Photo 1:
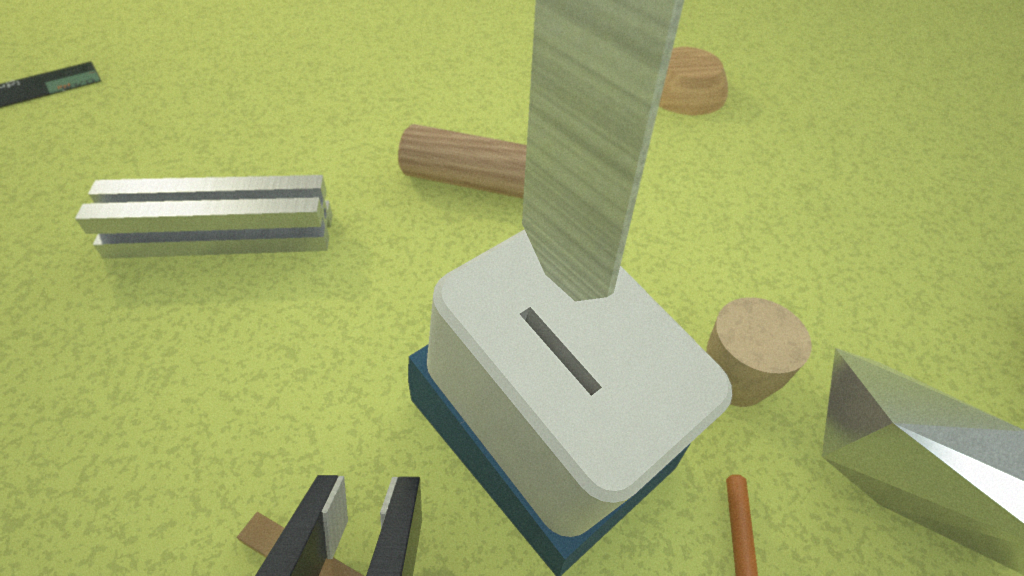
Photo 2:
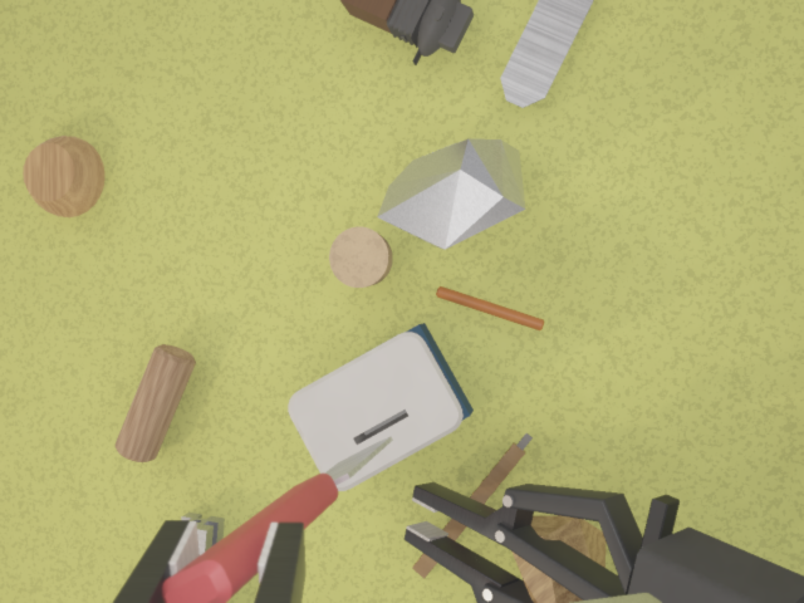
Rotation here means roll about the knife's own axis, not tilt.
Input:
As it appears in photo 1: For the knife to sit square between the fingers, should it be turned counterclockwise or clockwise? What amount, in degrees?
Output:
Clockwise, 29°
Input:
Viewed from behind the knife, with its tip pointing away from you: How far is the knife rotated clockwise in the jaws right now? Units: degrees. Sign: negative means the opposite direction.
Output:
-29
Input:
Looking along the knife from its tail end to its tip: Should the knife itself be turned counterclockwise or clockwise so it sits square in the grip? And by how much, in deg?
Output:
Clockwise, 29°
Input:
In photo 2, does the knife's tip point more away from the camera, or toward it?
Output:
Away
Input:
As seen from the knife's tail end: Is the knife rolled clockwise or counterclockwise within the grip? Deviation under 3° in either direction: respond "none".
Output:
Counterclockwise
